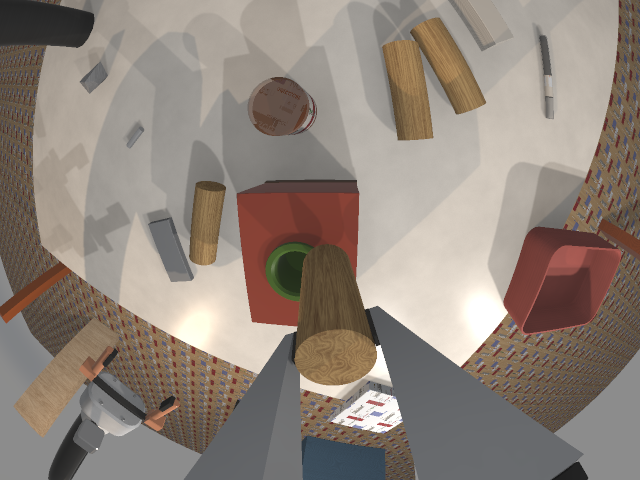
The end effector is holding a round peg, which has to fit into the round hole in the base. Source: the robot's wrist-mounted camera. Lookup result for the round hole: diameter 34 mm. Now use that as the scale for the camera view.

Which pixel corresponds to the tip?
(326, 266)
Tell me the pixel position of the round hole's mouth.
(296, 274)
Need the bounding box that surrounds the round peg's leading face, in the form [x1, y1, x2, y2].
[303, 244, 350, 287]
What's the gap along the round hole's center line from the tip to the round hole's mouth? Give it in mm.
9.5 mm
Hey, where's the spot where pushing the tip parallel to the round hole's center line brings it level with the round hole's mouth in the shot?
(327, 260)
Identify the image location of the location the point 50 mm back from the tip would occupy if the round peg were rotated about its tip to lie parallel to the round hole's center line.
(318, 307)
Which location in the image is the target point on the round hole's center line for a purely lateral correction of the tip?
(293, 279)
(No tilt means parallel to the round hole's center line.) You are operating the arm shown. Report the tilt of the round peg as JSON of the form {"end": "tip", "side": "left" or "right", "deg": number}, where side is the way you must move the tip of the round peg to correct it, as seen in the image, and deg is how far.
{"end": "tip", "side": "right", "deg": 7}
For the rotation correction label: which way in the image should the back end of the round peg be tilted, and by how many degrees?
Left, 7°
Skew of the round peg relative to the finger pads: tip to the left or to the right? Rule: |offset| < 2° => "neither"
neither
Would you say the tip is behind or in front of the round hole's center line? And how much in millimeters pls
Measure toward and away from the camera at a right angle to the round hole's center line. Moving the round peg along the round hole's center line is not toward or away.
in front, 17.6 mm
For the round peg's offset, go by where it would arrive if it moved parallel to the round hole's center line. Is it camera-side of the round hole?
Yes.
